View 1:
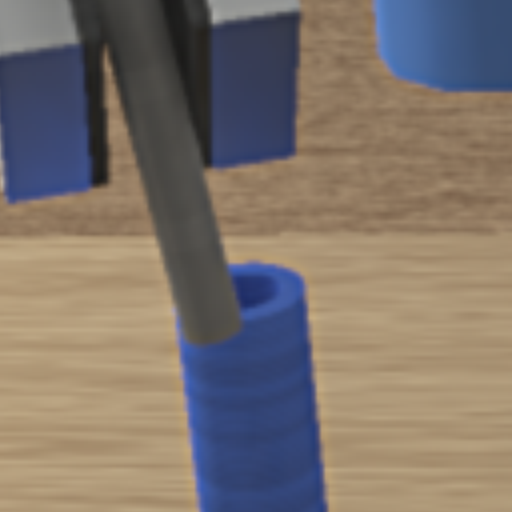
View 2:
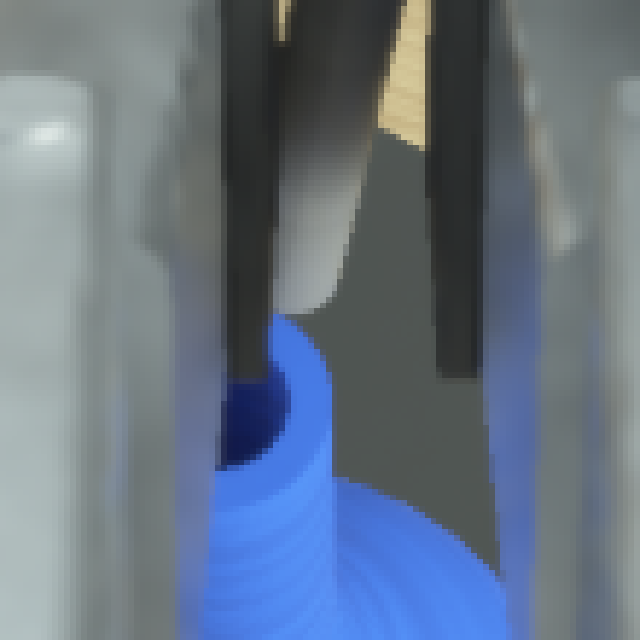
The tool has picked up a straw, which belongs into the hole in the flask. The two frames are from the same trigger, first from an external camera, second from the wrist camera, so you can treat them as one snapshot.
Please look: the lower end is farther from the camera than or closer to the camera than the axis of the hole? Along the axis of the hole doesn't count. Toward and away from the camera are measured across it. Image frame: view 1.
Closer
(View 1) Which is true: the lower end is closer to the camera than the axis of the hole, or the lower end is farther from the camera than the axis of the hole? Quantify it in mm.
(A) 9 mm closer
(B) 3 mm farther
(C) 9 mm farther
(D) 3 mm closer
A
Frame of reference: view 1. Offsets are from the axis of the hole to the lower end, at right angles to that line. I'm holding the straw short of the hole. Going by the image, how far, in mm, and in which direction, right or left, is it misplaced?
3 mm, left
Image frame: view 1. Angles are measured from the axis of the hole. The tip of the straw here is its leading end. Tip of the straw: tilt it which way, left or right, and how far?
7° to the left
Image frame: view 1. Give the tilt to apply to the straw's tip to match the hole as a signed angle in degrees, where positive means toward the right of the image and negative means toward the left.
-7°
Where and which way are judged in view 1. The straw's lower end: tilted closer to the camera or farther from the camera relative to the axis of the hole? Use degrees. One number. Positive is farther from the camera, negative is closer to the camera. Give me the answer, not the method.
1
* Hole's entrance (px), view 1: (239, 291)
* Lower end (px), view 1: (212, 329)
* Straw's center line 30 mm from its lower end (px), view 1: (142, 59)
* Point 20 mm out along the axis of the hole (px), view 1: (219, 114)
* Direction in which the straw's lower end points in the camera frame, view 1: [0.19, 0.90, 0.40]
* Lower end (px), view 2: (289, 269)
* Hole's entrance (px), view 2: (217, 402)
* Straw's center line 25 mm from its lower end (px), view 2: (338, 40)
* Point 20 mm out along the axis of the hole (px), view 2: (202, 229)
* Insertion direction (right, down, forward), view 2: [0.00, 0.65, 0.76]
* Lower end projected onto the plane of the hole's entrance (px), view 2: (290, 273)
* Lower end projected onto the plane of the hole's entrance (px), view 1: (213, 334)
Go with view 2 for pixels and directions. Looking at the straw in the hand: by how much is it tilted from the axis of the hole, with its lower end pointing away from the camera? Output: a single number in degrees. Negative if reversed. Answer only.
1
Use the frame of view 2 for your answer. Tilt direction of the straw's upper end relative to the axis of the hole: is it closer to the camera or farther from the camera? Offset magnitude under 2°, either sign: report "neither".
neither
